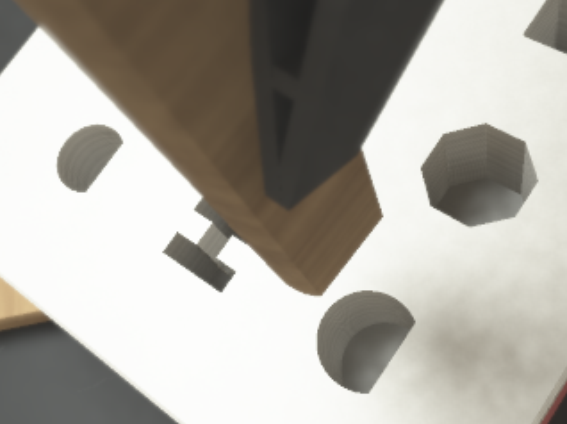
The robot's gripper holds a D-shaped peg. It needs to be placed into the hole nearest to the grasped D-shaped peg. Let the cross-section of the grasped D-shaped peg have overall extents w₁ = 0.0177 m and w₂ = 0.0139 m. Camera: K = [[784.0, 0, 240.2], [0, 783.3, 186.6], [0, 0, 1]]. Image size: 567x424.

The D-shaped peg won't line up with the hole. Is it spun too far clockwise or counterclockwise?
It's spun 4° too far clockwise.
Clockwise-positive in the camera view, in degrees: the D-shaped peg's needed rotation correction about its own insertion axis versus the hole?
-4°
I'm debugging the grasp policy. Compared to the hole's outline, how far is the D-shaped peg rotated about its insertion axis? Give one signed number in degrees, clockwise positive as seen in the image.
4°
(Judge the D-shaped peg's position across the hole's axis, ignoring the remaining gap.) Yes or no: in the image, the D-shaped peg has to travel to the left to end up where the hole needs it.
No
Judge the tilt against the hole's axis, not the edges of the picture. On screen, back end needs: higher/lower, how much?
Higher, 3°
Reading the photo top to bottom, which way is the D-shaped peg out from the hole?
Toward the top
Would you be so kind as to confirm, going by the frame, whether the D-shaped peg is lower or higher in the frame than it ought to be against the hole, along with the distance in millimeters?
Higher, 9.0 mm
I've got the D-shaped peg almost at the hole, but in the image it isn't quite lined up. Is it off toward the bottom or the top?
top
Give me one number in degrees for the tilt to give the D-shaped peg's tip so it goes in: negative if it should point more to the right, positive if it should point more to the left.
-2°
